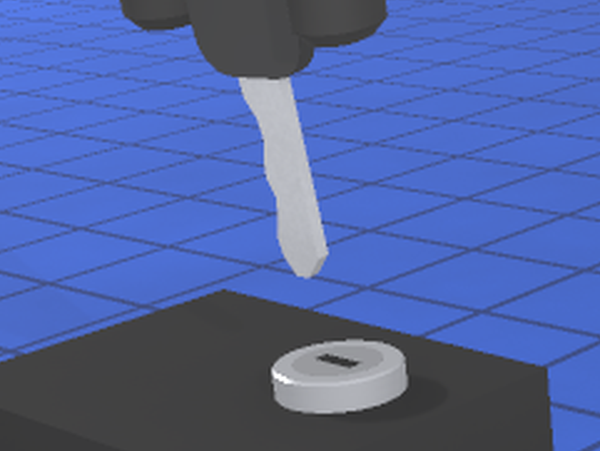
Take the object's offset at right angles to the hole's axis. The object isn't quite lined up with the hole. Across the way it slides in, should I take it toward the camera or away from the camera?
away

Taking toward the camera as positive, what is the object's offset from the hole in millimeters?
2.4 mm

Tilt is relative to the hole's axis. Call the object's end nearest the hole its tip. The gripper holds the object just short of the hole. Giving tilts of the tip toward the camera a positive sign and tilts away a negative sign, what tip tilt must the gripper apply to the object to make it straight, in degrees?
+4.0°

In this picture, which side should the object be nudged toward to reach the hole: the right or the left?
It should be nudged toward the right.

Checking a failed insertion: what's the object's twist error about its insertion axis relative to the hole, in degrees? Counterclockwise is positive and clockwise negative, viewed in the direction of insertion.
8.2°

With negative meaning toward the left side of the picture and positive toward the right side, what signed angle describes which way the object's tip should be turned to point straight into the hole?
-4.9°

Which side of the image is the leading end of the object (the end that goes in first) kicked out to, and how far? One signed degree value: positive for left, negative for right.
-4.9°

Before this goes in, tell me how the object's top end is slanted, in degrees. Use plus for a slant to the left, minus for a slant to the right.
+4.9°
